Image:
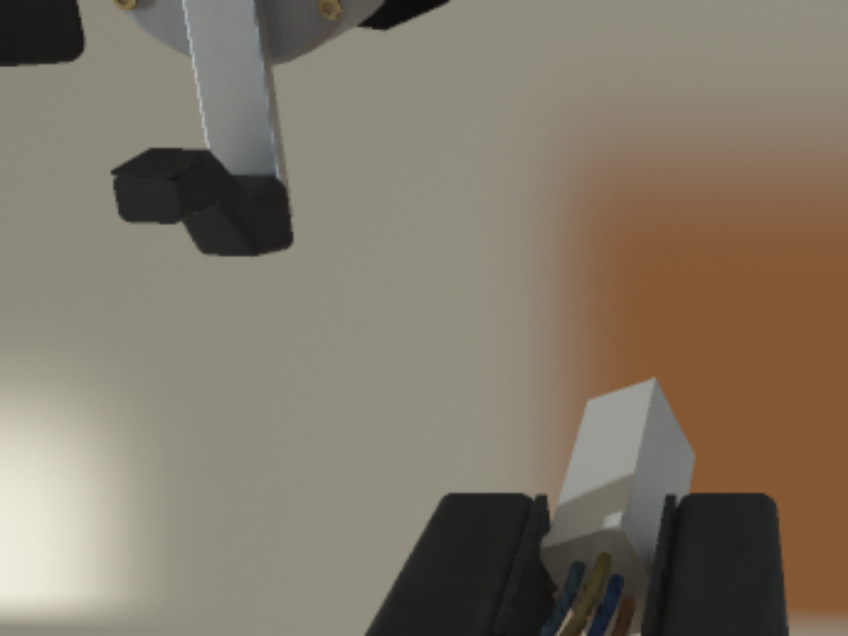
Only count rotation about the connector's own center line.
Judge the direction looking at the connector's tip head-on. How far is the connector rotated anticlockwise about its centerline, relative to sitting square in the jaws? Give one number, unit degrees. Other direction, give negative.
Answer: -20
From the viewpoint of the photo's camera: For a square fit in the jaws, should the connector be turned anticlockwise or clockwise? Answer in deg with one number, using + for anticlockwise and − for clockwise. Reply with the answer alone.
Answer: -20
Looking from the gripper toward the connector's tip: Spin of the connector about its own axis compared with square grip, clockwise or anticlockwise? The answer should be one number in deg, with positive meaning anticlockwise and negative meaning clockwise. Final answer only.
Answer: 20
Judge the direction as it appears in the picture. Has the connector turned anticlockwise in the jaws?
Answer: Yes
